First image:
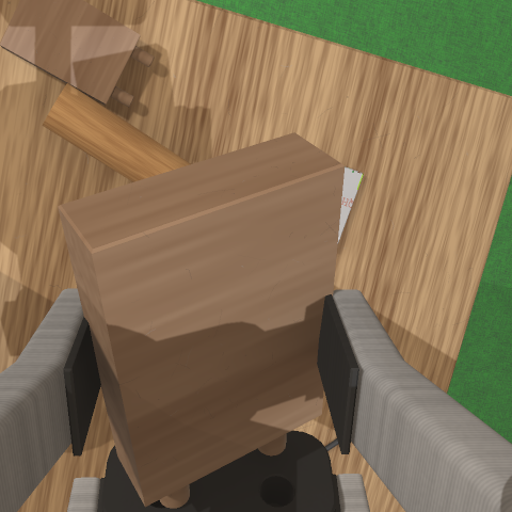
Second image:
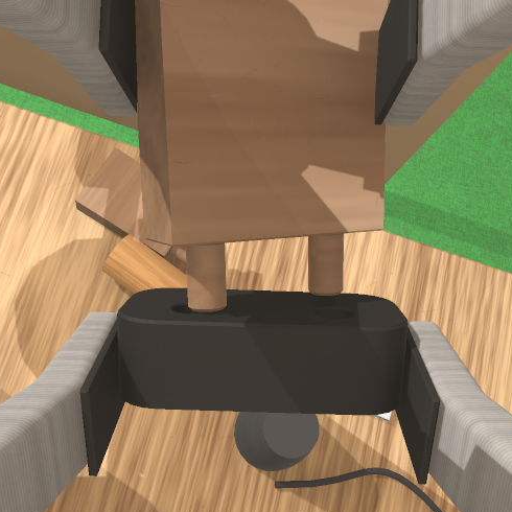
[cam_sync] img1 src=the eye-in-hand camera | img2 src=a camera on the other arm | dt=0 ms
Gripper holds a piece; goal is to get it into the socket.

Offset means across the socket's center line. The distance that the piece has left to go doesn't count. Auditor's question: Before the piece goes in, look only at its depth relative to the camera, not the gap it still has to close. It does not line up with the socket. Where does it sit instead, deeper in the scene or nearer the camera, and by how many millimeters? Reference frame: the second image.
Deeper in the scene, 5.0 mm
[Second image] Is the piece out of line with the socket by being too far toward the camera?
No
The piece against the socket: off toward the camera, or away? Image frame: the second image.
away
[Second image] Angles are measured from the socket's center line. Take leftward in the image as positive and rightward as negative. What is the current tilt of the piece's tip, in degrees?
-3°
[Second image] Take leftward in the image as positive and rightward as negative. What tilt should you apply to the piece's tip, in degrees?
3°
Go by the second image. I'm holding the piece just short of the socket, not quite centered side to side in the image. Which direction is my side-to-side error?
Rightward.
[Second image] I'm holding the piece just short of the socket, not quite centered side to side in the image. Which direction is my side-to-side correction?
Leftward.
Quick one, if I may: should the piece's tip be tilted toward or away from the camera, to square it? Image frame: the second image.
Away
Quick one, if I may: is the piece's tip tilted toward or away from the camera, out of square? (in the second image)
Toward
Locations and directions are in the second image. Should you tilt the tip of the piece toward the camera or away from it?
away
